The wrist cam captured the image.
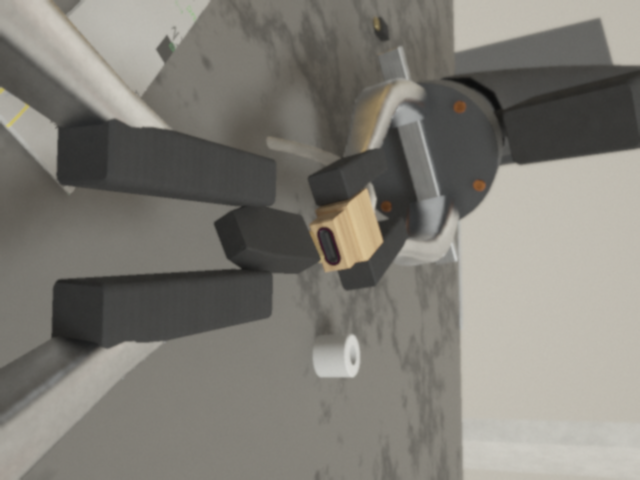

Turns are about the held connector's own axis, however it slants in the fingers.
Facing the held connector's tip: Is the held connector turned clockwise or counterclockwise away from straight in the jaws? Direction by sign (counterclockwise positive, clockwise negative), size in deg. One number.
-30
